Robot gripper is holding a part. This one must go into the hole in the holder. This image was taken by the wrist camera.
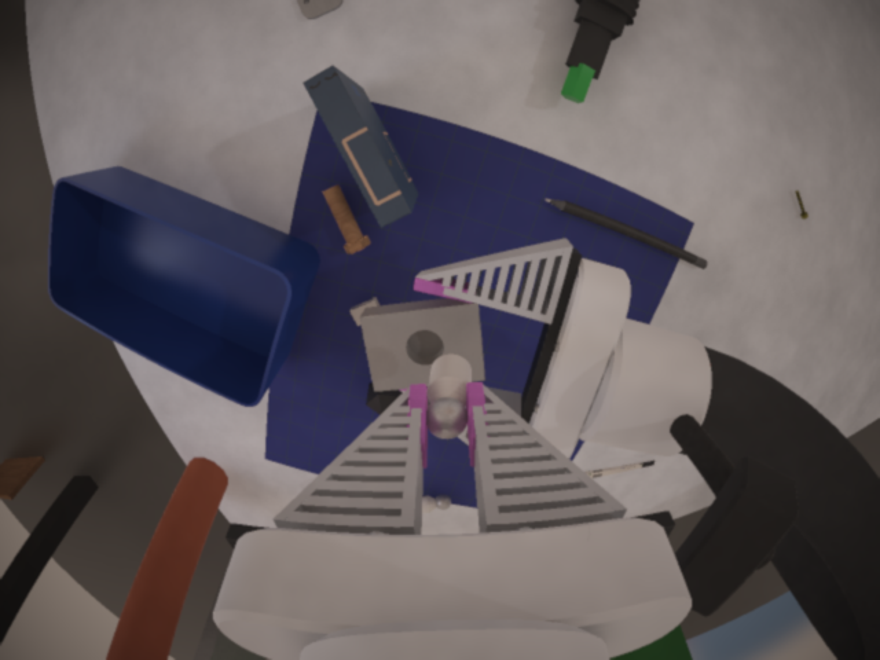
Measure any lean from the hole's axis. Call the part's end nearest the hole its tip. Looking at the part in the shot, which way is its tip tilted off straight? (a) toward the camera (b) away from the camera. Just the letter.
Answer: a
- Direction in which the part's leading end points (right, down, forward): [0.08, -0.45, 0.89]
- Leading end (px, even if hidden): [451, 371]
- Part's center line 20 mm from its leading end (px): [448, 399]
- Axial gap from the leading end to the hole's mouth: 26.5 mm
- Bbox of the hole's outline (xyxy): [405, 330, 443, 365]
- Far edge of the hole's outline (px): [424, 365]
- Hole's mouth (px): [424, 347]
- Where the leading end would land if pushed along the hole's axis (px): [450, 347]
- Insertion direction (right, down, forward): [0.01, -0.34, 0.94]
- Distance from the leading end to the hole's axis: 12.3 mm
